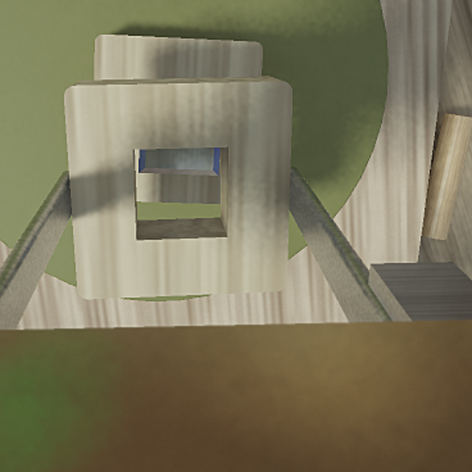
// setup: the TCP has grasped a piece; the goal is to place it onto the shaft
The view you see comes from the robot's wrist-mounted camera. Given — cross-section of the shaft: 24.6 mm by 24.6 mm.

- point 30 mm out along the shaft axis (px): (185, 149)
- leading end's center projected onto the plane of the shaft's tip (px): (177, 176)
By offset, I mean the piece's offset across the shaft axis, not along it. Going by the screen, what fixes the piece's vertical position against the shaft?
Bring it higher
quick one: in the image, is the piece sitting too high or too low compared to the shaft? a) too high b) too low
b
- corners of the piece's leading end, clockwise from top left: (72, 80), (278, 76), (273, 267), (84, 274)
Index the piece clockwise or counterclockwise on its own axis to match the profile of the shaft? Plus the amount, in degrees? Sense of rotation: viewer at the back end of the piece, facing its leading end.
clockwise, 3.6°
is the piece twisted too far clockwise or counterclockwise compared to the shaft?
counterclockwise
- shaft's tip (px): (180, 135)
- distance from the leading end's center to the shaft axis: 12.6 mm
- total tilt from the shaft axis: 2.6°
